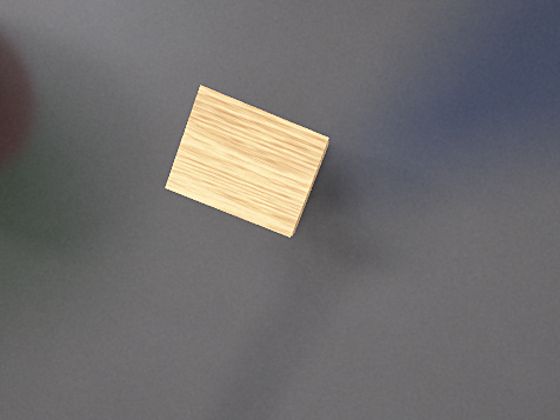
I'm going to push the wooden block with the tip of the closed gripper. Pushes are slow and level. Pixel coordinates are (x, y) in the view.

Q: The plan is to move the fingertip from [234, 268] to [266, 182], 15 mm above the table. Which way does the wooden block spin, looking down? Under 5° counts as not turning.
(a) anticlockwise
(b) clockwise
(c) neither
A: a
